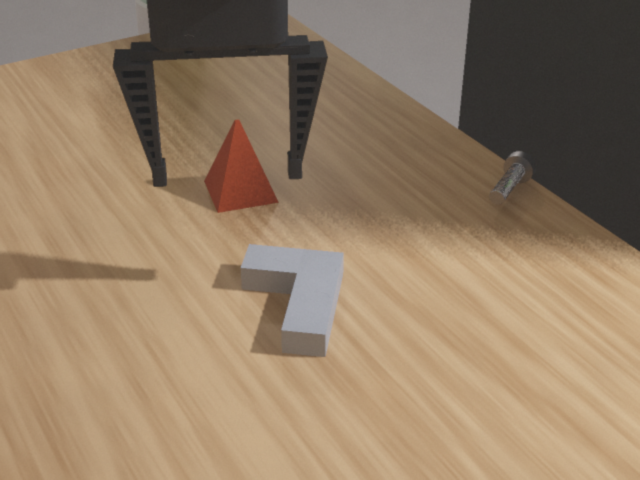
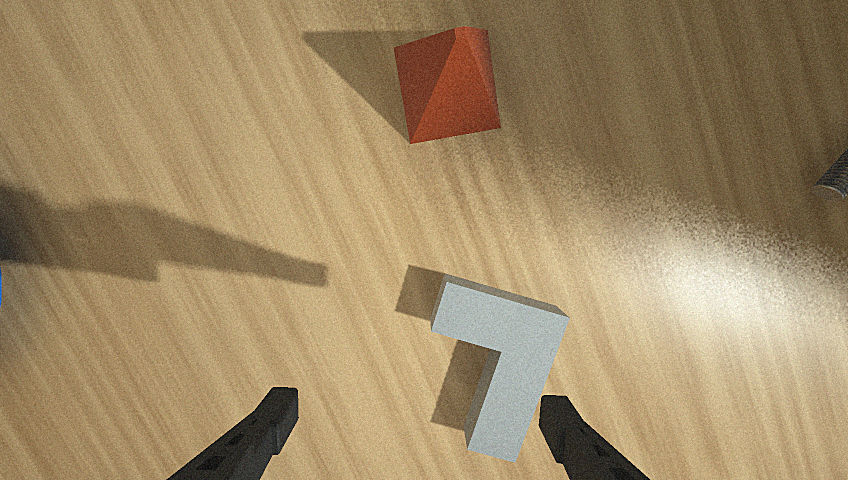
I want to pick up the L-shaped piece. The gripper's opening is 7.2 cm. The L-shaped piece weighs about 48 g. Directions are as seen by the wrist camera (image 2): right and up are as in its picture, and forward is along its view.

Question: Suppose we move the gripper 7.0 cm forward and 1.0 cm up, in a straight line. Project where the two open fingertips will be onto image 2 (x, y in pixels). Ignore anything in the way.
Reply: (350, 316) and (492, 320)

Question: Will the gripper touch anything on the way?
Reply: Yes

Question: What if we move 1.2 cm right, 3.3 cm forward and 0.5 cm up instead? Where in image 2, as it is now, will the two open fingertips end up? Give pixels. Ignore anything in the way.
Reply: (360, 351) and (542, 357)

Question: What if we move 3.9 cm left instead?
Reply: (170, 403) and (410, 410)
